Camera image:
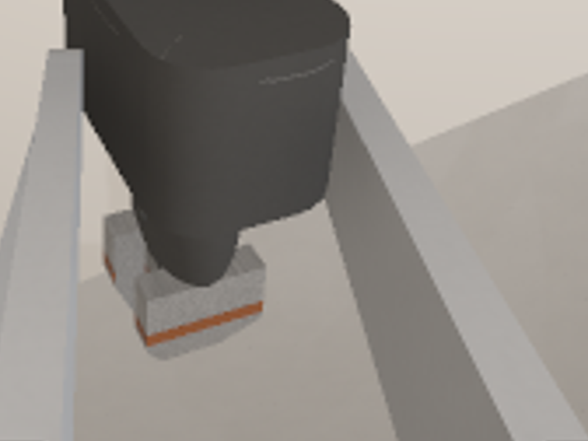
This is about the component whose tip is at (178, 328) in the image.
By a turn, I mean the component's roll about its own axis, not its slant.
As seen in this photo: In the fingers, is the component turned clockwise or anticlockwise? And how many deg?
anticlockwise, 20°
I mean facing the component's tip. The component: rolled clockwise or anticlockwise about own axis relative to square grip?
clockwise
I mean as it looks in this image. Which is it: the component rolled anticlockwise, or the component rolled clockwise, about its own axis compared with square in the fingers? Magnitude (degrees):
anticlockwise, 20°
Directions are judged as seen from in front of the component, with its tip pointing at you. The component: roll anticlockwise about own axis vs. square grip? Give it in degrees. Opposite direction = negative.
-20
